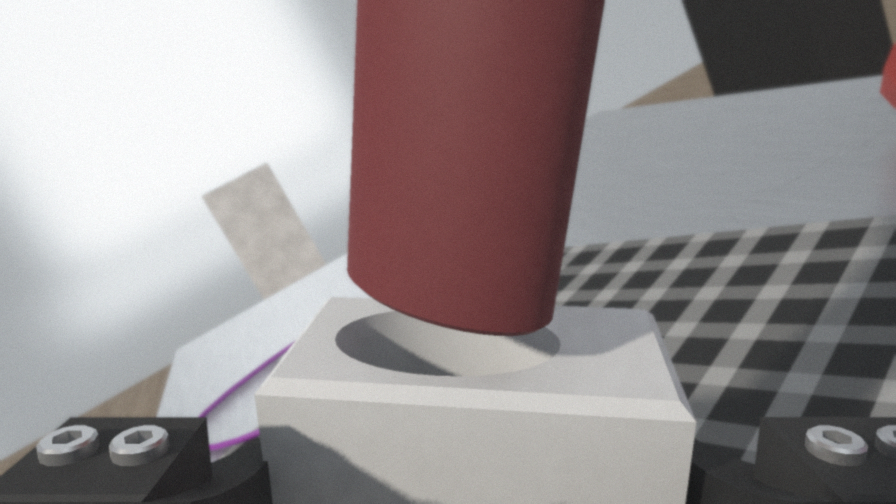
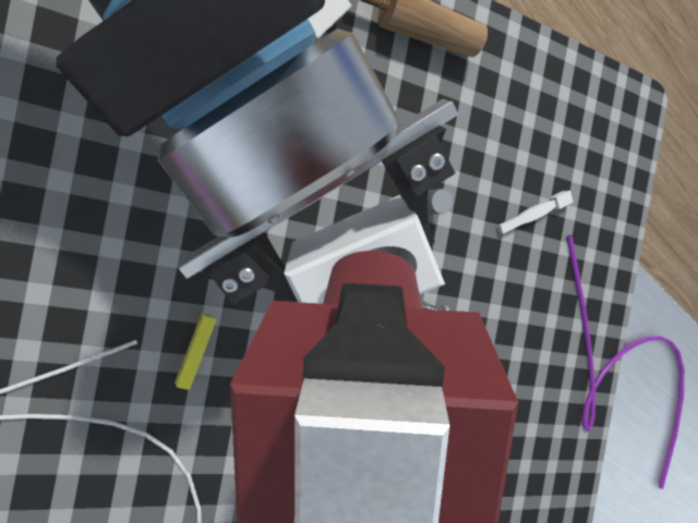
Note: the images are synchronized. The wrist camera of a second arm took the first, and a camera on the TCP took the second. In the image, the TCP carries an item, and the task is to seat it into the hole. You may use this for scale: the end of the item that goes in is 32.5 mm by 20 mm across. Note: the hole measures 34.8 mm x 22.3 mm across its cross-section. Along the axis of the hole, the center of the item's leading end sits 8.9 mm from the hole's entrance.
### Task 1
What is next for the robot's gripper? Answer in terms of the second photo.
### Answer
Swing the item's tail end 6° to the right, pivoting on its tip. Roll it 26° anticlockwise, as seen from its tail end. Shift the item 1 mm to the right and 4 mm further from the camera. Then guide it straight in.
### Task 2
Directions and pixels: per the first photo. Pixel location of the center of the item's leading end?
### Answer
(444, 296)
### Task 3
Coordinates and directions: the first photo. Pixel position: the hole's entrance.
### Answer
(446, 338)
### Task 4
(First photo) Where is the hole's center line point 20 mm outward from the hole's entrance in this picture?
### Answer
(444, 213)
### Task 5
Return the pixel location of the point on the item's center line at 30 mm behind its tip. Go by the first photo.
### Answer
(465, 80)
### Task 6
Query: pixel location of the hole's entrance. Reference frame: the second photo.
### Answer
(376, 275)
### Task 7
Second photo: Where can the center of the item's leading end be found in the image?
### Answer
(373, 274)
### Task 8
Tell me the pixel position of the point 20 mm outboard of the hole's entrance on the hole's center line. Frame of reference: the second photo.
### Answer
(381, 292)
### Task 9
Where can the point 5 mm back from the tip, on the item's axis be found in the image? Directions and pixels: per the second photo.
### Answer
(373, 278)
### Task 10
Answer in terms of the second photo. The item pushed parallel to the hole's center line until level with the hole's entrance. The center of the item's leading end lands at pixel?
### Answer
(371, 267)
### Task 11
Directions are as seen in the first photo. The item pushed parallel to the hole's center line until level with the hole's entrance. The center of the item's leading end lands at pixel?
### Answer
(445, 351)
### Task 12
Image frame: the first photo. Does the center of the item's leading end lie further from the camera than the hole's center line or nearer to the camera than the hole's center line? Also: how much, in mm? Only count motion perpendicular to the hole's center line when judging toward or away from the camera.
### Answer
Nearer, 4 mm
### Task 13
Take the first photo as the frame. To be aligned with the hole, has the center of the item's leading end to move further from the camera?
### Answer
Yes
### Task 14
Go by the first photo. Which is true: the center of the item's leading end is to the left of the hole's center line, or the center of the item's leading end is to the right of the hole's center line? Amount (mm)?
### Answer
0 mm
